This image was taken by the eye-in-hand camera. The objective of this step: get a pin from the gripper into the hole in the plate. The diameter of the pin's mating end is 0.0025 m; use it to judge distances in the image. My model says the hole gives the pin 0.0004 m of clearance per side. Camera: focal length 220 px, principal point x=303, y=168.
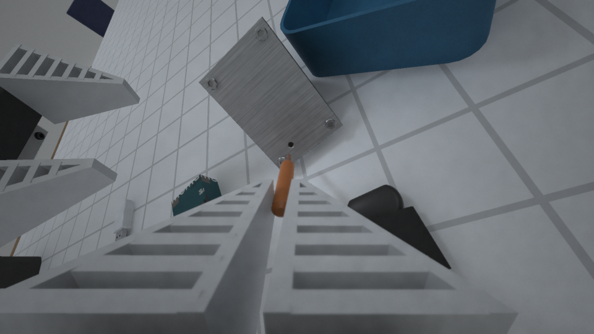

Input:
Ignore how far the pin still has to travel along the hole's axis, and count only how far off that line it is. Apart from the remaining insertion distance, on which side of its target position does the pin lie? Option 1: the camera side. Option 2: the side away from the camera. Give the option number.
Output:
2
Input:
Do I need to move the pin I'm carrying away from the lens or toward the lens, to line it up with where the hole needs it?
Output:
I need to move it toward the lens.
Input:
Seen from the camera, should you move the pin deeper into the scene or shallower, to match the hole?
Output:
Shallower
